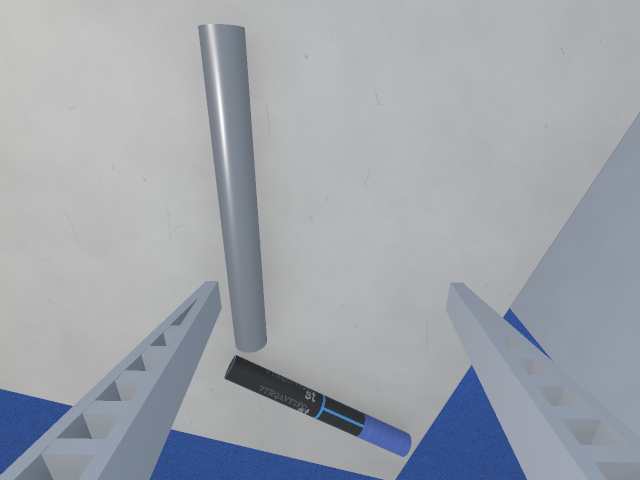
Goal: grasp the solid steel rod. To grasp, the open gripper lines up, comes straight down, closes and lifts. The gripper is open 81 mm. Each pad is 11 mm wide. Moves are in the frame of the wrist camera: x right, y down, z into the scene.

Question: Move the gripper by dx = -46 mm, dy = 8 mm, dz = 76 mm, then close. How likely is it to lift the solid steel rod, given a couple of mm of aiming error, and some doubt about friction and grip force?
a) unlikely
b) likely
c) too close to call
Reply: c

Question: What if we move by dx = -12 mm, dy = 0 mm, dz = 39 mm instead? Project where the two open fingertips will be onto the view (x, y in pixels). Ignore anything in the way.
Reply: [217, 281] and [391, 282]

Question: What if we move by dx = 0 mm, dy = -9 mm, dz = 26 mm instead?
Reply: [236, 264] and [426, 266]
